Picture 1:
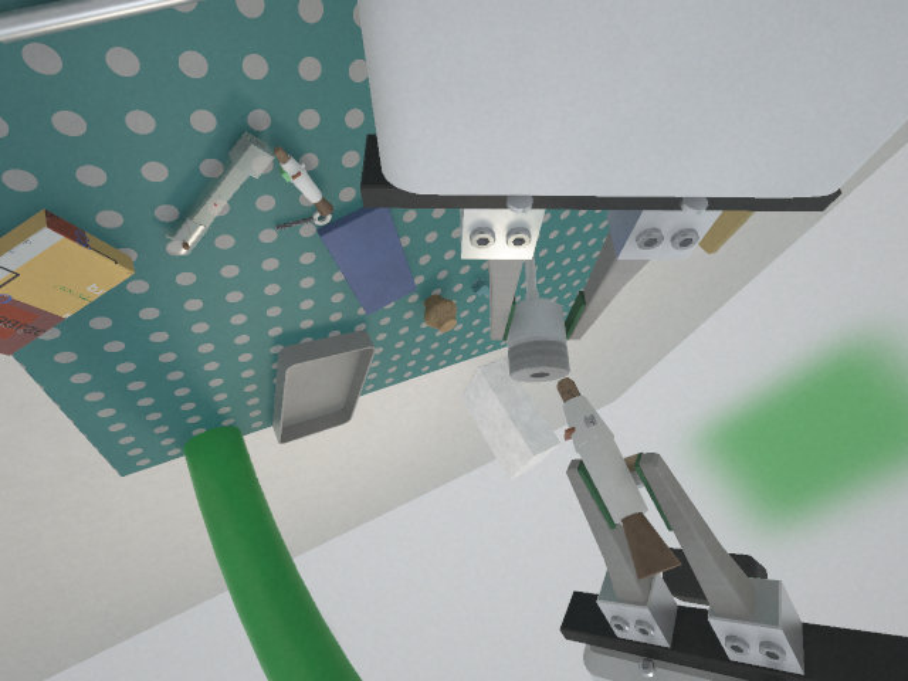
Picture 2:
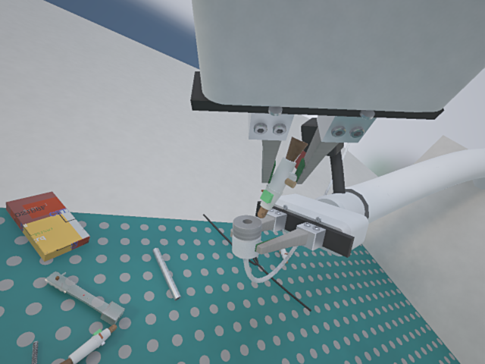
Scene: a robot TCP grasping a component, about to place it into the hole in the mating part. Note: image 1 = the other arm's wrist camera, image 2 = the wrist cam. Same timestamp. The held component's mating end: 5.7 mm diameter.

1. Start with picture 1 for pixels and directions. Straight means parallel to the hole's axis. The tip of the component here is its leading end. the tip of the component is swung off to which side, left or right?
left

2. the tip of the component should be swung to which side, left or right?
right

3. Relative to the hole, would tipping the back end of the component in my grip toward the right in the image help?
No

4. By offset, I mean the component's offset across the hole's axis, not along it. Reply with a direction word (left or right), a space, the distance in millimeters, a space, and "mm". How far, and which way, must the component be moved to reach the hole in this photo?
left 7.3 mm

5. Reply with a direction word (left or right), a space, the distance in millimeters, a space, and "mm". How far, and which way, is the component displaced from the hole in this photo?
right 7.3 mm

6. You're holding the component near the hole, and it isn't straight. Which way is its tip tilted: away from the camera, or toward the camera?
away

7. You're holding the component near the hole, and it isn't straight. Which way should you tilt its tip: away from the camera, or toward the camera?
toward

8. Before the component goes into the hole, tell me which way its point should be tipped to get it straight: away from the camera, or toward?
Toward

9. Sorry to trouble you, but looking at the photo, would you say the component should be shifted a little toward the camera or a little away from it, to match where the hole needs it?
away

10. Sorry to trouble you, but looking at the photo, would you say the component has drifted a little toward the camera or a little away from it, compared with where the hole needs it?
toward
